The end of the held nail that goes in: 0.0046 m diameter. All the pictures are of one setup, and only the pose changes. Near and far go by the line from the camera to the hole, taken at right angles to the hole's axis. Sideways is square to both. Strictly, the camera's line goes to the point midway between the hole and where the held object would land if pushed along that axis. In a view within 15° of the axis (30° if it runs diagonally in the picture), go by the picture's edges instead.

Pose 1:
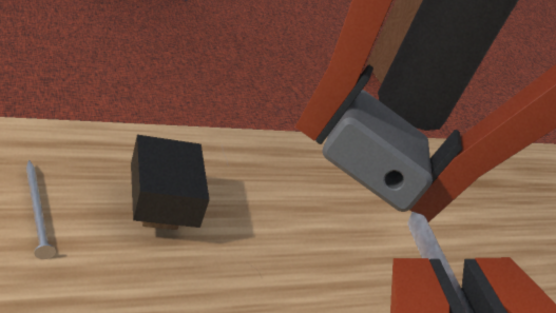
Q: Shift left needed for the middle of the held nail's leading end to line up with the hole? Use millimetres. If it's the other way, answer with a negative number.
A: 4.9
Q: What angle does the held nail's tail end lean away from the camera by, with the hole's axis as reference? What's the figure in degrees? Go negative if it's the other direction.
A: 0
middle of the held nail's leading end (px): (412, 213)
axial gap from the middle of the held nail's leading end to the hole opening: 8.9 mm

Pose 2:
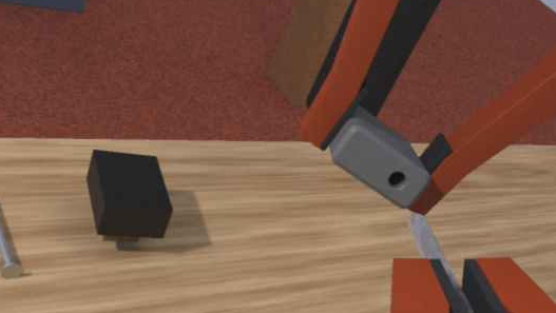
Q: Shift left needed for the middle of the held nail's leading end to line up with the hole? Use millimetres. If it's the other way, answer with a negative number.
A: 0.0
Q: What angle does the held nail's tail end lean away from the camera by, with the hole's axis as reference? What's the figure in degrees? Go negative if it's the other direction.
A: 0
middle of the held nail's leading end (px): (412, 213)
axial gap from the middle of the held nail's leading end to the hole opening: 27.6 mm

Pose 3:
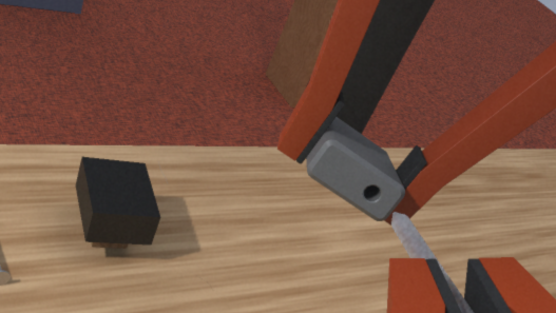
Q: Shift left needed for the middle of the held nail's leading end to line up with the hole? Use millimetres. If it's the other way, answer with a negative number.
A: 3.8
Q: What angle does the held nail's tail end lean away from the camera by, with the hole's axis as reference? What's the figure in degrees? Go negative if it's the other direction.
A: 2
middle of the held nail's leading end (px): (394, 213)
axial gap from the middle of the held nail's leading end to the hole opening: 28.5 mm

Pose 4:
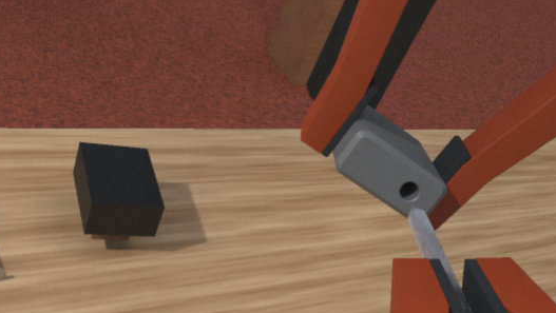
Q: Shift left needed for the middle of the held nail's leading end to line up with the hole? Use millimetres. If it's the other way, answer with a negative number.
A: -0.8
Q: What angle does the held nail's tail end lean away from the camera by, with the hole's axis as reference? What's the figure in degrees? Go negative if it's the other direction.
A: 0
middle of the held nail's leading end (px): (412, 207)
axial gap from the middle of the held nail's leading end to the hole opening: 5.6 mm

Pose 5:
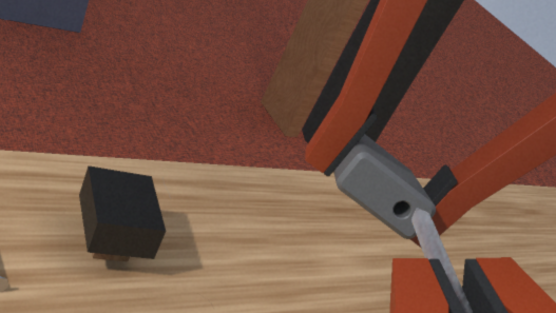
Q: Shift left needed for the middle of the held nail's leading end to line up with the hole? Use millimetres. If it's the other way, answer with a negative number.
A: 3.5
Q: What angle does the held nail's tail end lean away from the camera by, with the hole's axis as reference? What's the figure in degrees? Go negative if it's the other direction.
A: 3
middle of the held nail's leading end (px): (417, 209)
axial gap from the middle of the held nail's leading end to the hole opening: 21.8 mm

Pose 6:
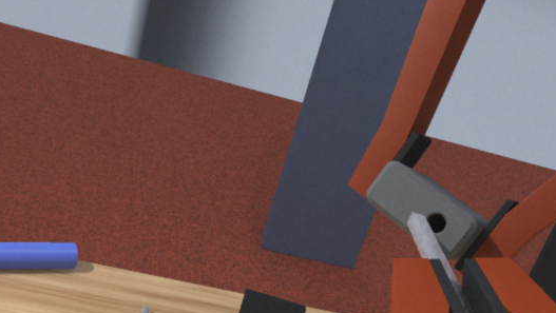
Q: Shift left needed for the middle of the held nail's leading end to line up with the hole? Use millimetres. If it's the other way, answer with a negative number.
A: -5.3
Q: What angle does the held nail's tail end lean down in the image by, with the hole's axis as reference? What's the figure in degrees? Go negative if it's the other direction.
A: 24
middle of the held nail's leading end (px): (412, 213)
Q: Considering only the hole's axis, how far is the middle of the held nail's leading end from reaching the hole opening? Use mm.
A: Can't tell exactly from nearly end-on: about 0 to 13 mm. A side view would help.

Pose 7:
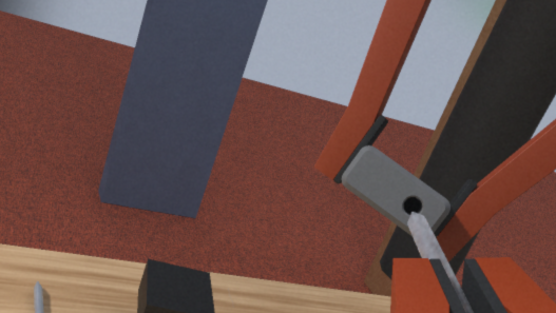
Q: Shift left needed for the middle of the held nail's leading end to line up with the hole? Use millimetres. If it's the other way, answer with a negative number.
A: -0.2
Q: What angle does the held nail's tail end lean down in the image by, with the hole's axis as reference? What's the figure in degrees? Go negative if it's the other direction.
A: 18
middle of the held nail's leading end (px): (412, 213)
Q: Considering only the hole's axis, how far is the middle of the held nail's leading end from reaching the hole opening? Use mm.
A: Can't tell exactly from nearly end-on: about 0 to 19 mm. A side view would help.

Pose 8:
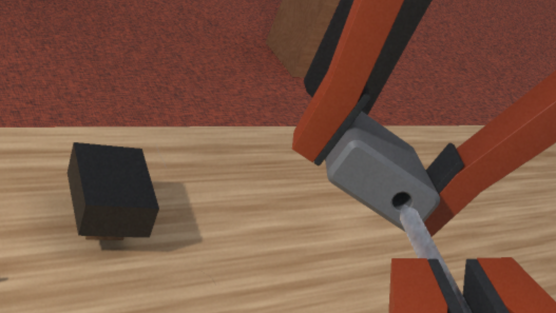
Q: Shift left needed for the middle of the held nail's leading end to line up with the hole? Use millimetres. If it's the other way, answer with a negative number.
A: 0.0
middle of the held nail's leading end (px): (403, 206)
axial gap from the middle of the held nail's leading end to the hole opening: 2.5 mm
